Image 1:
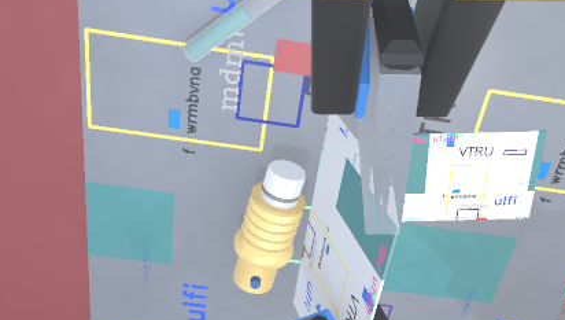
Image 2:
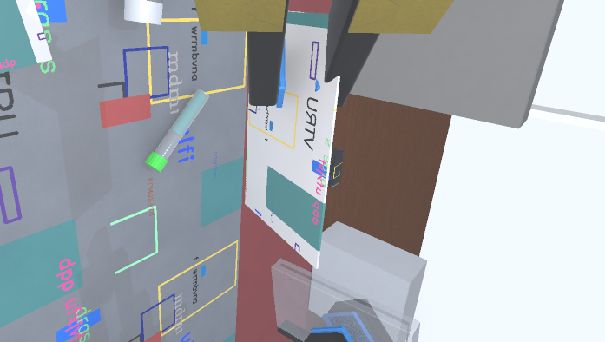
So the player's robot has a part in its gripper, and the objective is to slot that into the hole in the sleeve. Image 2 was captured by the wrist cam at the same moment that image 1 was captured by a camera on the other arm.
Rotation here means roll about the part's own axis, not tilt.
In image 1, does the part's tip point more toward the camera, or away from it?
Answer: Toward
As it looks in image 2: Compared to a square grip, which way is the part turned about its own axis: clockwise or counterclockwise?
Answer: Counterclockwise
